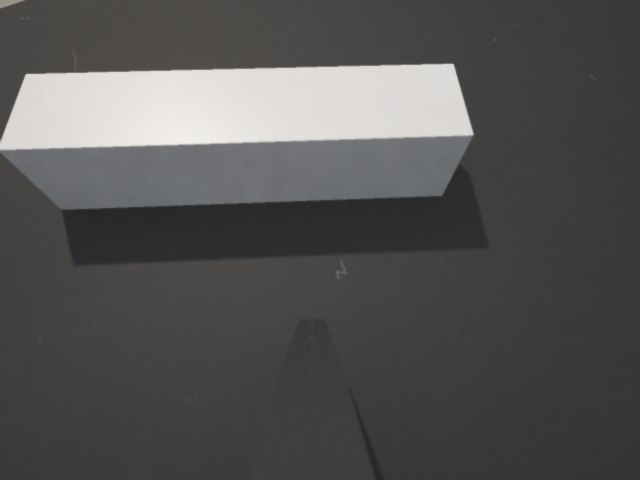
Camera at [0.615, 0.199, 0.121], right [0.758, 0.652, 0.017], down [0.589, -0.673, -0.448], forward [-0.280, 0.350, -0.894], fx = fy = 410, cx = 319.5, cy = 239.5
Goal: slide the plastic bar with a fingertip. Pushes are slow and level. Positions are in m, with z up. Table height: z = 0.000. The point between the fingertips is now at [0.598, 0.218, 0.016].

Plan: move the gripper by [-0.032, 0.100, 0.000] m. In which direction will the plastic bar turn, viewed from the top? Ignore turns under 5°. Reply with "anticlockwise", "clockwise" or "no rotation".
anticlockwise

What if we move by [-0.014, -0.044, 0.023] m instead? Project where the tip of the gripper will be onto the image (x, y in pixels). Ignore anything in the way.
[92, 434]

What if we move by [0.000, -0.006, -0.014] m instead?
[297, 361]
